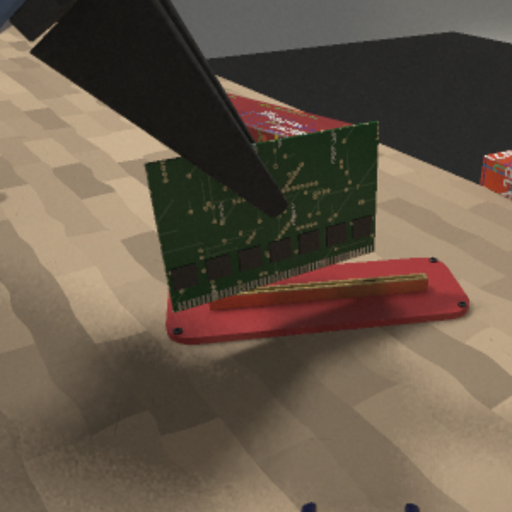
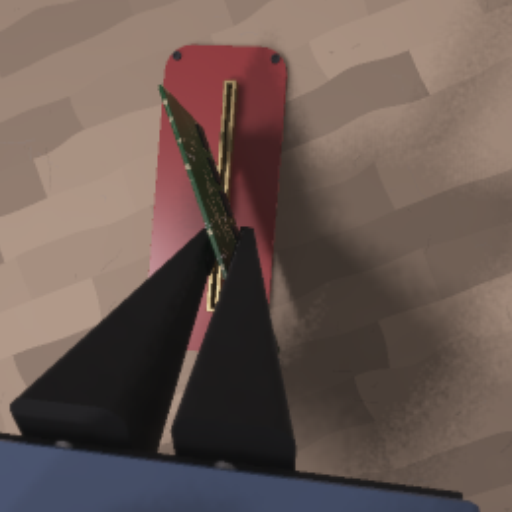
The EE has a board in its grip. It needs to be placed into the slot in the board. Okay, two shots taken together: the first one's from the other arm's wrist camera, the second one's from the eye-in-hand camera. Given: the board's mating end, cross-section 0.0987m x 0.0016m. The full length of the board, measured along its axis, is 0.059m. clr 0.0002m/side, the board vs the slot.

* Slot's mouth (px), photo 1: (320, 284)
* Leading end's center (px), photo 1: (282, 279)
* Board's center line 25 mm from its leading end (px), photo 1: (278, 225)
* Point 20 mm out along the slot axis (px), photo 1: (319, 244)
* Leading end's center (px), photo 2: (239, 239)
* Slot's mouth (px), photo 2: (221, 195)
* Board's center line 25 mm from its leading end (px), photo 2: (229, 236)
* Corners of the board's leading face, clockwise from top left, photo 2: (202, 135), (205, 134), (278, 344), (274, 345)
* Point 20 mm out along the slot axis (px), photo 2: (211, 190)
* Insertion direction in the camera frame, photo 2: [0.13, 0.01, 0.99]
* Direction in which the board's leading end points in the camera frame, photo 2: [0.13, 0.01, 0.99]
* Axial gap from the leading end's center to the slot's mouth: 10.5 mm
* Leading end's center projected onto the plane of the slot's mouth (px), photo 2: (243, 239)
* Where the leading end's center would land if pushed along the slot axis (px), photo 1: (283, 300)

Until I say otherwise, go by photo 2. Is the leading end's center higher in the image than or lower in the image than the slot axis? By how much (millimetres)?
Lower, 19.4 mm

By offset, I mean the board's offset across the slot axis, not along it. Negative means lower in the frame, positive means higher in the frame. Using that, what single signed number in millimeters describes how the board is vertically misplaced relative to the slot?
-19.4 mm

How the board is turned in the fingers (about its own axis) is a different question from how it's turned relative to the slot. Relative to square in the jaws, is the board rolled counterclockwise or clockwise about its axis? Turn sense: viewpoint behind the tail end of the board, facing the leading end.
Counterclockwise

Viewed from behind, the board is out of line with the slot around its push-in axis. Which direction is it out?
Counterclockwise

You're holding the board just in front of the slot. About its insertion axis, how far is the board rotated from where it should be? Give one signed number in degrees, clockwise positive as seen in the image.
-24°

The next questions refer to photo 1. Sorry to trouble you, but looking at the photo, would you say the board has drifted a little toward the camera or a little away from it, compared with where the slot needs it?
toward

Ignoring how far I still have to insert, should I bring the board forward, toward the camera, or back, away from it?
I should bring it back.
